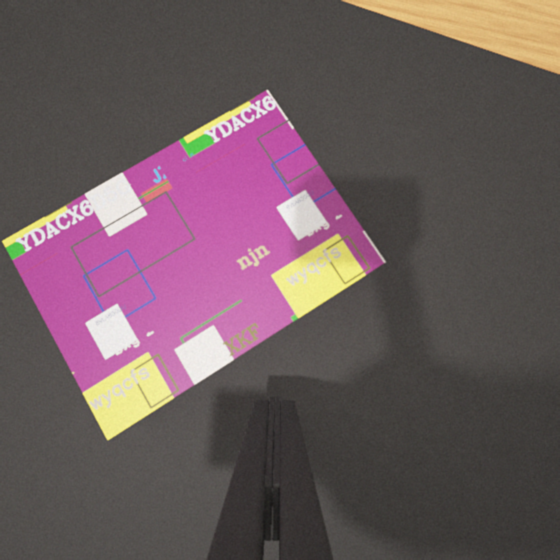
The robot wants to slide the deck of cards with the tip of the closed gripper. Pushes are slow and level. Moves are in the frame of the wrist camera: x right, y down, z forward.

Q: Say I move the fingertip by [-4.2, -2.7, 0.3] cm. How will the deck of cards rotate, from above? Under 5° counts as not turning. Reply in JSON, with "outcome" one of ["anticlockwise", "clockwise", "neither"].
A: {"outcome": "clockwise"}
